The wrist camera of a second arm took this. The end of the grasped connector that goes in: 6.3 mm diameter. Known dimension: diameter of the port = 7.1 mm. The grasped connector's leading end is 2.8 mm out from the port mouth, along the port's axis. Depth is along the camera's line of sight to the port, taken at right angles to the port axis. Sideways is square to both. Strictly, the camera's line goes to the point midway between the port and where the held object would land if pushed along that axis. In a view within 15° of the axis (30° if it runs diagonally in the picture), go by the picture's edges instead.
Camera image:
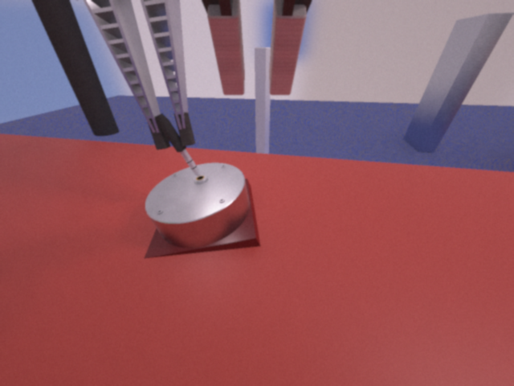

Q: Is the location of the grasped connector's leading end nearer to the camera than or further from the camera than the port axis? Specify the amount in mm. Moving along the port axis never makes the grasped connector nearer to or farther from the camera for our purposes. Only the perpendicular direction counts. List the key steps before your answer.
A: Tip at [198, 174], port at [200, 177]
Gap along the axis ≈ 2.8 mm
Pushed straight in, it lands at [199, 176]
Its miss has a component of 1.3 px further from the camera
Scale that way ≈ 0.46 px/mm
Offset = 1.3 / 0.46 = 2.8 mm
=> further, 2.8 mm
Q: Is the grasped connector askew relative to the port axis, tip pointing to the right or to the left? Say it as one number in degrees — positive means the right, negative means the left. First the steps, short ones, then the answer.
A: Tip at [198, 174]
50 mm back along its center line: [168, 130]
If it were straight, that would be at [180, 126]
The difference has a component of 12.5 px to the left
At about 1.17 px/mm, that's 12.5 / 1.17 = 10.7 mm
Its tail end leans asin(10.7 / 50) = 12° that way, so its tip points to the right
=> 12
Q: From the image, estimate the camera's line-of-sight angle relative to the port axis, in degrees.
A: 62 deg
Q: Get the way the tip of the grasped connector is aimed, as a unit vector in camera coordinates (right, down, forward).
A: [0.36, 0.74, 0.57]
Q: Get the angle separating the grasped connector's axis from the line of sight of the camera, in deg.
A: 68 deg
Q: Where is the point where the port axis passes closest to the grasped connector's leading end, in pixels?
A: [199, 175]
